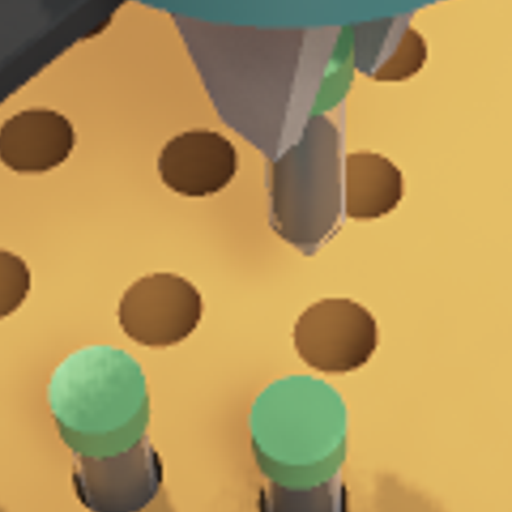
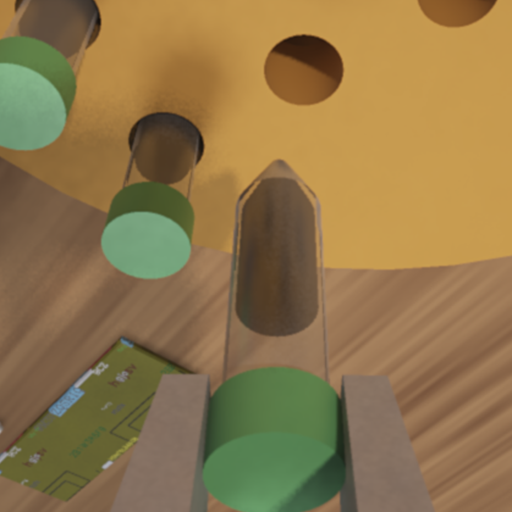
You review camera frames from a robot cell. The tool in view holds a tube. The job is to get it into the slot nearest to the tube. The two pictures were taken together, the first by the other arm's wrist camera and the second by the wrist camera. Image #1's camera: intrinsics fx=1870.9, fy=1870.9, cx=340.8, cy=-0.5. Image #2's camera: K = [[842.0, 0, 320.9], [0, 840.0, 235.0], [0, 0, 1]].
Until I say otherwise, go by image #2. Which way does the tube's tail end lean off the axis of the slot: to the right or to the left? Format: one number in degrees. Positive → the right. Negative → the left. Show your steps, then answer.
Leading end at [279, 167]
50 mm back along its center line: [275, 421]
If it were straight, that would be at [275, 421]
The difference has a component of 0.0 px to the right
At about 8.84 px/mm, that's 0.0 / 8.84 = 0.0 mm
Its tail end leans asin(0.0 / 50) = 0° that way
Answer: 0
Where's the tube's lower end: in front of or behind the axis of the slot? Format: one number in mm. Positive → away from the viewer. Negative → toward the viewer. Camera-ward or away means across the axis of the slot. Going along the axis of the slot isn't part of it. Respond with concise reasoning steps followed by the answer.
Image #2: leading end at [279, 167], slot at [303, 71]
Image #1: leading end at [308, 248], slot at [335, 335]
Let g be the gap along the axis, d the offset away from image #2's camera, and s the offset to the right in image #2
s ≈ -4.5 mm
In image #2 it looks 15.0 mm out along the axis: 0.48 g + 0.88 d + 0.02 s = 15.0
In image #1 it looks 14.3 mm out along the axis: 0.48 g - 0.58 d + 0.66 s = 14.3
Solving: g = 34.2 mm, d = -1.5 mm
Answer: -1.5
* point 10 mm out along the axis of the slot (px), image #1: [334, 307]
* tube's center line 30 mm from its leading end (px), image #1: [304, 146]
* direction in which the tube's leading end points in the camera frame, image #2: [-0.03, -0.64, 0.77]
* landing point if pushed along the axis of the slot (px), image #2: [280, 63]
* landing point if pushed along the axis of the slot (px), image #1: [312, 346]
